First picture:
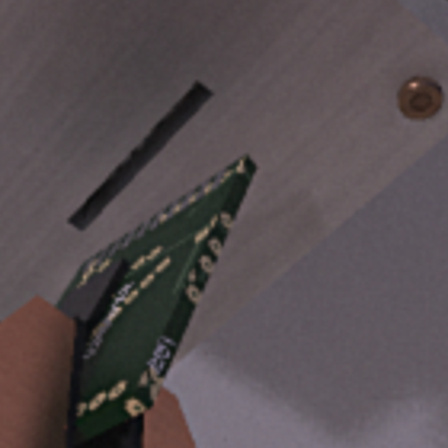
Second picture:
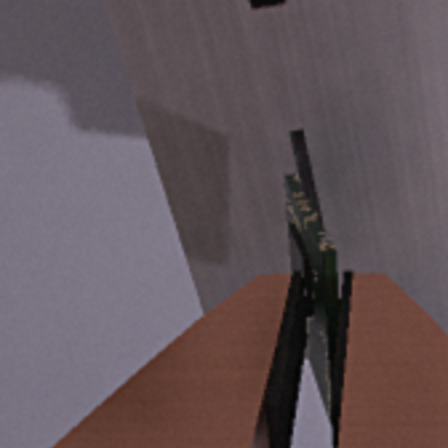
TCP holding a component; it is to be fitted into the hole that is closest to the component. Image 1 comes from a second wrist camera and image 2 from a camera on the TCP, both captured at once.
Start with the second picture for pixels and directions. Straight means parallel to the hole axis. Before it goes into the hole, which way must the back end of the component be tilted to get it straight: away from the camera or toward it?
The back end must be tilted 8° away from the camera.
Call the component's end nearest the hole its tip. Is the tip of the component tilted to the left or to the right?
The tip is tilted to the left.
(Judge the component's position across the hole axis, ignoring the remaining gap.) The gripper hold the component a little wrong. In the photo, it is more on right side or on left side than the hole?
Left side
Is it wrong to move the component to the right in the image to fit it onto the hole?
No
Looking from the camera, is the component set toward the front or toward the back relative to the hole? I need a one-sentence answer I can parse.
It is set toward the back.
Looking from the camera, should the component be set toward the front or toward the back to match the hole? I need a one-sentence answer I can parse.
It should be set toward the front.
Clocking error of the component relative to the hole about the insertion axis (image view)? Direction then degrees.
CW 8 deg
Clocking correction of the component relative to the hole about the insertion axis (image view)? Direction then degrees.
CCW 8 deg
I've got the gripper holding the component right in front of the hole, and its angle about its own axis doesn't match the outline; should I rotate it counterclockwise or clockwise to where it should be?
Rotate it 8° counterclockwise.
